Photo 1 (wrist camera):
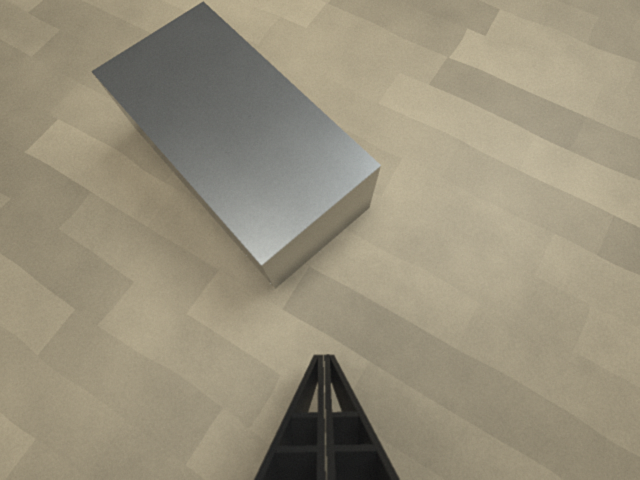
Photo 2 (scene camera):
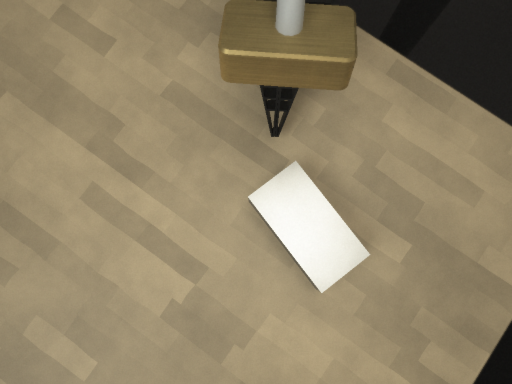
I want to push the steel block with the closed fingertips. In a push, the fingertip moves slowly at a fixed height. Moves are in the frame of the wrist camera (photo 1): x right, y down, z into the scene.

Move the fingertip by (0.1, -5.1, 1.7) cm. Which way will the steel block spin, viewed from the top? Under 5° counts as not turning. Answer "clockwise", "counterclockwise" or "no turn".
counterclockwise

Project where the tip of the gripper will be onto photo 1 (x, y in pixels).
(325, 211)

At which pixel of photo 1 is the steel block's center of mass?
(239, 144)
